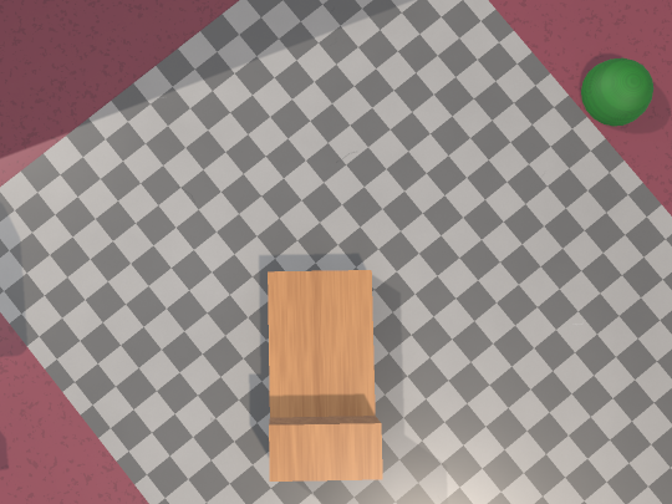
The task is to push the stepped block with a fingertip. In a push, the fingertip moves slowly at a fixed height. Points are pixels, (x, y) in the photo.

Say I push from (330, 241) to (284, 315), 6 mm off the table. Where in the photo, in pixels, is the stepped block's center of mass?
(321, 385)

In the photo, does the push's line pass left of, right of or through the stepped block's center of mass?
Left of it

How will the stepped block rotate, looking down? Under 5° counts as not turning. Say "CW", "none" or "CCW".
CCW
